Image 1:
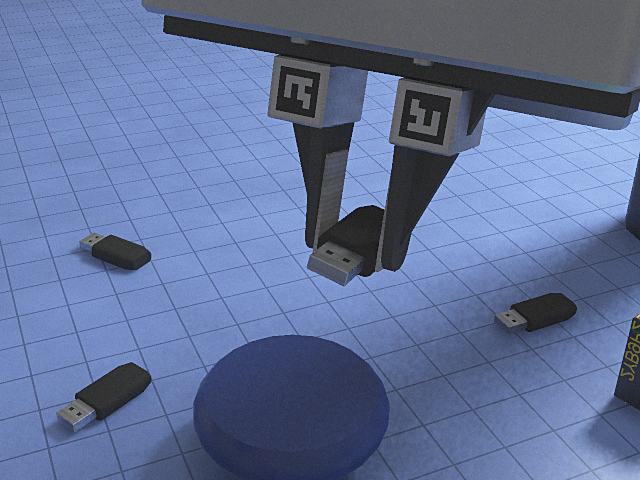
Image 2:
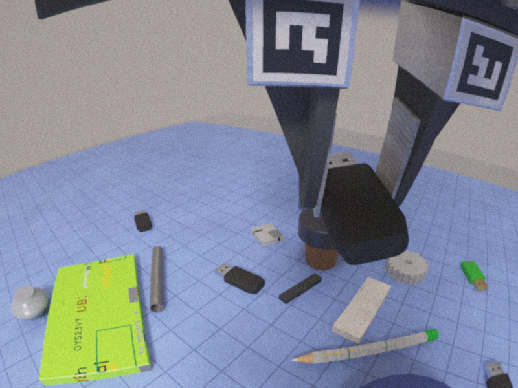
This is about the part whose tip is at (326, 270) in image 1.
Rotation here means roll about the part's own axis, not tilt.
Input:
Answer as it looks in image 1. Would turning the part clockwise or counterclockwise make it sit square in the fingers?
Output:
Counterclockwise
